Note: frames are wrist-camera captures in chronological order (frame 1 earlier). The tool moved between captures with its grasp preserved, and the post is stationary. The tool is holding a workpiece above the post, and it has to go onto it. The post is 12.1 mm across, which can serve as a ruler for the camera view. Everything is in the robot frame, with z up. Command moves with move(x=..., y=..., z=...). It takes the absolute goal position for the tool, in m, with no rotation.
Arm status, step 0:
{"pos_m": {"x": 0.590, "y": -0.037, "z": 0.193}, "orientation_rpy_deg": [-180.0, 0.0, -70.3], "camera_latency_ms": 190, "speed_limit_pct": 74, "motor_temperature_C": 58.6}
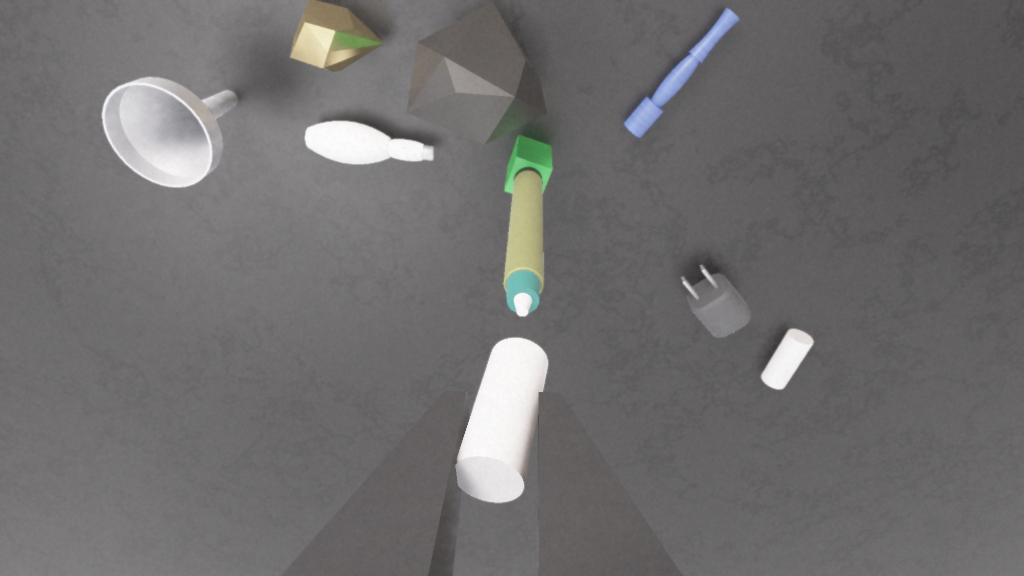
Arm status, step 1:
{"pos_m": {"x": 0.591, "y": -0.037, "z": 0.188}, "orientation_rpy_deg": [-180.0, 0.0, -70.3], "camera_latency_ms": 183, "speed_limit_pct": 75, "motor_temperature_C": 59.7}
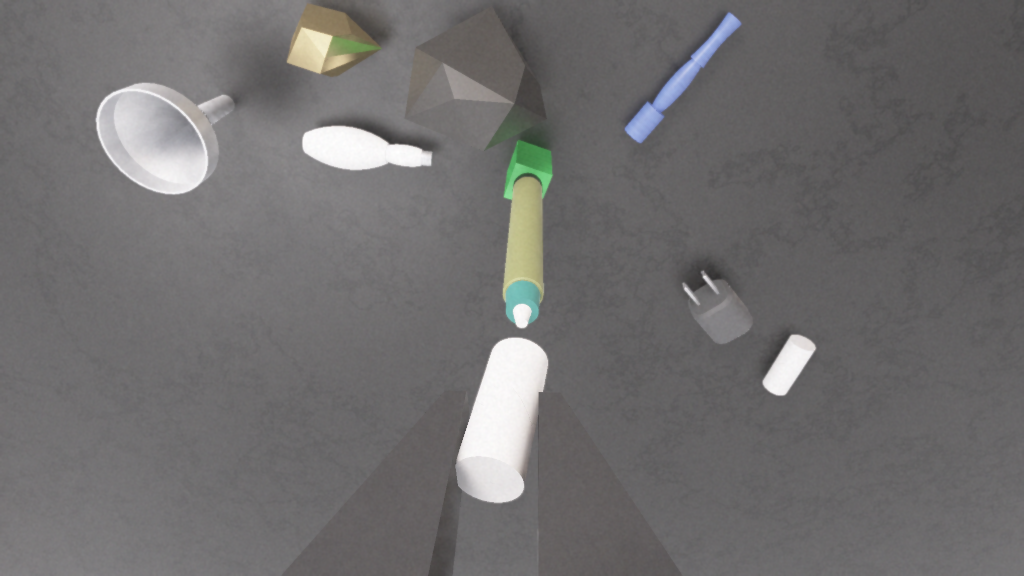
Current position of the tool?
{"x": 0.591, "y": -0.037, "z": 0.188}

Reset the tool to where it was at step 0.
move(x=0.590, y=-0.037, z=0.193)

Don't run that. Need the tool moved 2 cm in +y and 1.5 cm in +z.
move(x=0.591, y=-0.017, z=0.203)

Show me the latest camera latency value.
183 ms
